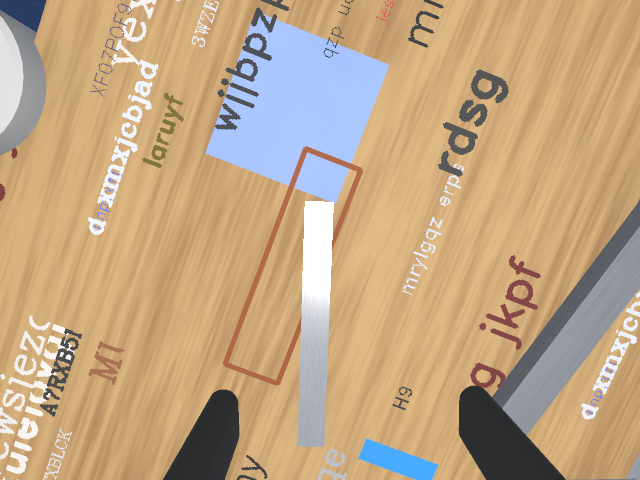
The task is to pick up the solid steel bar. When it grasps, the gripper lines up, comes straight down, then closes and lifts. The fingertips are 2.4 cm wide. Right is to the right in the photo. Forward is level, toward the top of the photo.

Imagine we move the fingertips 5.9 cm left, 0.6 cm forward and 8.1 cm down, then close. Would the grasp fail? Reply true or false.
true
